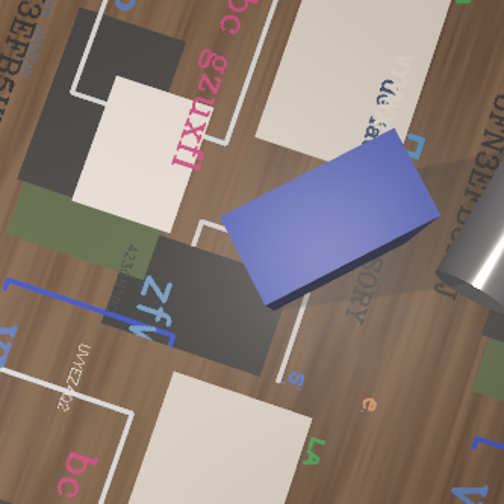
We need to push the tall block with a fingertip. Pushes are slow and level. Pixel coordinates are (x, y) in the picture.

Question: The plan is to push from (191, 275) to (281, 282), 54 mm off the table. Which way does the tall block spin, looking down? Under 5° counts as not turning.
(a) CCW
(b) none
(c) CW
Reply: a
